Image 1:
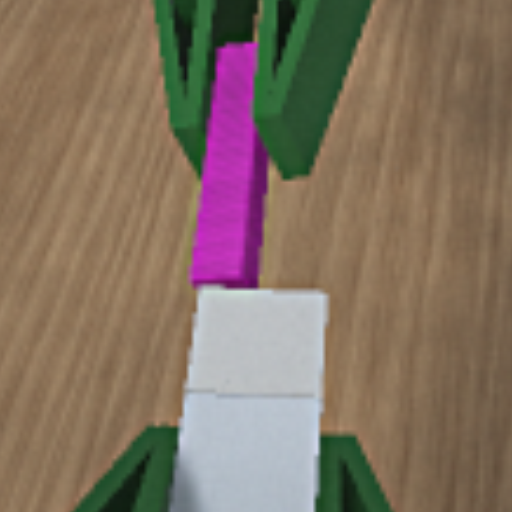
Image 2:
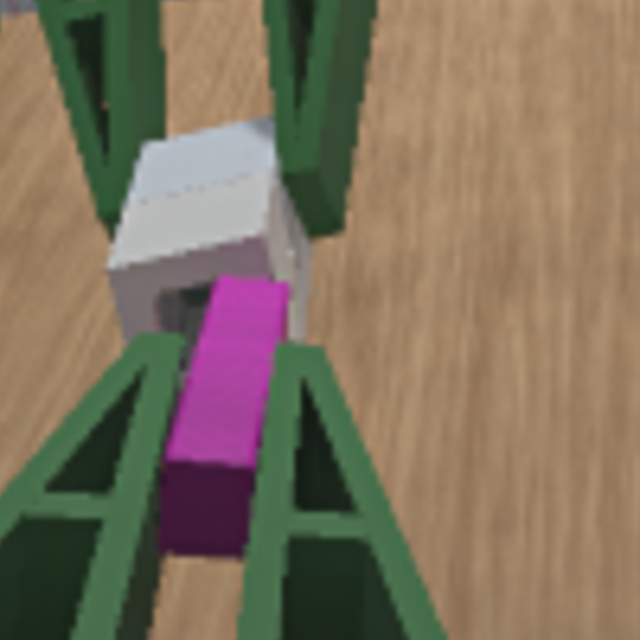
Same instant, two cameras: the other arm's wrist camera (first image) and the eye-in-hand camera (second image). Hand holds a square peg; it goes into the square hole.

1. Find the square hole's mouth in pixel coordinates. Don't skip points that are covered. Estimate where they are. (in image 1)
[263, 323]
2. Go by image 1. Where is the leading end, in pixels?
[223, 290]
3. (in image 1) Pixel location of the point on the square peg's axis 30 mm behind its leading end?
[244, 93]
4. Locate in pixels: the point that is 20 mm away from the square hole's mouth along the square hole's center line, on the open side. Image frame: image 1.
[275, 193]
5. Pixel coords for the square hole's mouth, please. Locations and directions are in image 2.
[203, 328]
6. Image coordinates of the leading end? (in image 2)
[250, 316]
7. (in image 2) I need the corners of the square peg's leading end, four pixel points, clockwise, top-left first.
[216, 274], [291, 281], [285, 358], [210, 352]
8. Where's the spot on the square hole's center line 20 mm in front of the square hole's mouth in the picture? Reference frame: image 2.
[180, 449]
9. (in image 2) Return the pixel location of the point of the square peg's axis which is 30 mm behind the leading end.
[214, 469]
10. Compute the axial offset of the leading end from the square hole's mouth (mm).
3 mm
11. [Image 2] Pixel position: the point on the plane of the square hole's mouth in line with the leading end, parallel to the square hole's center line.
[253, 298]
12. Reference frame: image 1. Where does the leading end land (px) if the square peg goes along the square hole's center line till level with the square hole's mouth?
[220, 314]
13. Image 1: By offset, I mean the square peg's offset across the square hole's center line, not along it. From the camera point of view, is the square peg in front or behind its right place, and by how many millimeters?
In front, 2 mm
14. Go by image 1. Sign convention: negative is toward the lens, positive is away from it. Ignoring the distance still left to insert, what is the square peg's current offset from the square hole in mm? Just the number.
-2
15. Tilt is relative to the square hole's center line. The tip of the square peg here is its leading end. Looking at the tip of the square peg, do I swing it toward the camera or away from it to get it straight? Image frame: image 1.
Toward
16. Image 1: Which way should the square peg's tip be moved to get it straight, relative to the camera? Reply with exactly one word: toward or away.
toward
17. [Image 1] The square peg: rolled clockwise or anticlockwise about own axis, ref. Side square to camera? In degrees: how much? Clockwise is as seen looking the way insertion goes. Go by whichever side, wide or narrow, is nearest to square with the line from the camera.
Unclear from this view: somewhere between 42° clockwise and 5° clockwise. A closer look or another angle would help.
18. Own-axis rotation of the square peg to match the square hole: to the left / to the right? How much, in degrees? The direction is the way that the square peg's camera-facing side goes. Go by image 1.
Right, 17°
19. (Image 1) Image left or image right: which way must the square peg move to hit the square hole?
Image right
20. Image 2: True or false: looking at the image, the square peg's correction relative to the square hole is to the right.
False
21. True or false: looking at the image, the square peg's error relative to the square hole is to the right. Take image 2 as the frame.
True
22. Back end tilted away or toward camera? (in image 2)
toward
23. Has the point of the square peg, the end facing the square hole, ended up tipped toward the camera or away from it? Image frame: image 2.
Away from it
